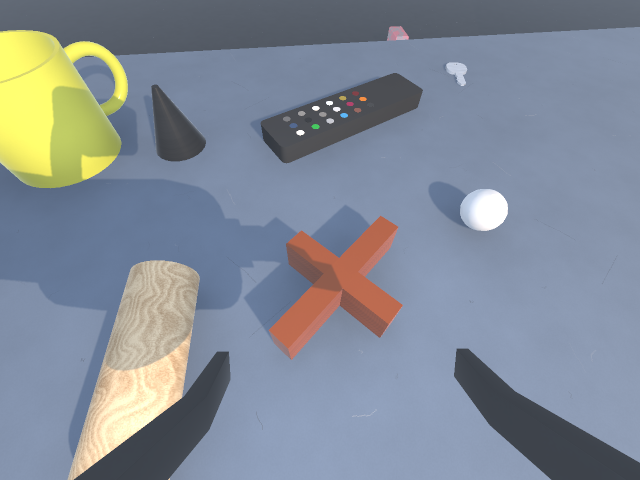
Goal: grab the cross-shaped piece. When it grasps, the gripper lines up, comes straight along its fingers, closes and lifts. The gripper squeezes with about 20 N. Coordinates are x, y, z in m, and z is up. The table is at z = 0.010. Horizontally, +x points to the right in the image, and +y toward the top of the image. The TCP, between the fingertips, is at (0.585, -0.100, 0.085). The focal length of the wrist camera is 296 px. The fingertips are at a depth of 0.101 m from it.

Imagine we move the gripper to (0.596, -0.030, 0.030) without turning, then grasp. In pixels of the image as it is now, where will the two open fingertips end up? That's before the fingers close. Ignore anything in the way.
(287, 265) and (410, 264)

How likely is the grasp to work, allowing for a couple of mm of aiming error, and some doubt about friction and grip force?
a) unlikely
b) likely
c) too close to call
c

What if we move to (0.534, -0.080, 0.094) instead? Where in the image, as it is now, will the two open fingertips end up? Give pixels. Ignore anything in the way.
(87, 298) and (309, 296)

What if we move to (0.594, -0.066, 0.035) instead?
(279, 319) and (421, 317)

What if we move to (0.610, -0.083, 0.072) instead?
(307, 329) and (494, 327)

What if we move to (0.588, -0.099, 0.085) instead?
(241, 362) and (465, 359)

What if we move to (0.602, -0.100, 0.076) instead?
(282, 370) and (491, 368)

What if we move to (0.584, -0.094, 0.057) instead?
(246, 364) and (424, 362)

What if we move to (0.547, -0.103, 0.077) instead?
(126, 379) and (343, 376)
